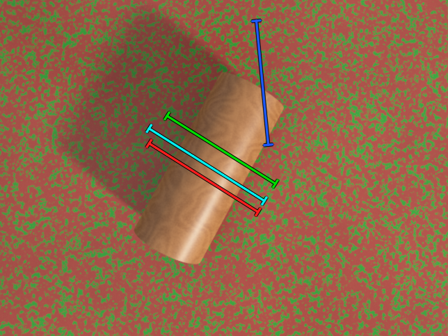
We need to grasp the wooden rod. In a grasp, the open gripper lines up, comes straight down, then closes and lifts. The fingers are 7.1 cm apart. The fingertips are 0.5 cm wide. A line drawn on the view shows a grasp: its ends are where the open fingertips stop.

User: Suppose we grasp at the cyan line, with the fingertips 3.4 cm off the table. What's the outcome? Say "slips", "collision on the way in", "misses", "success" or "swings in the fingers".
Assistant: slips
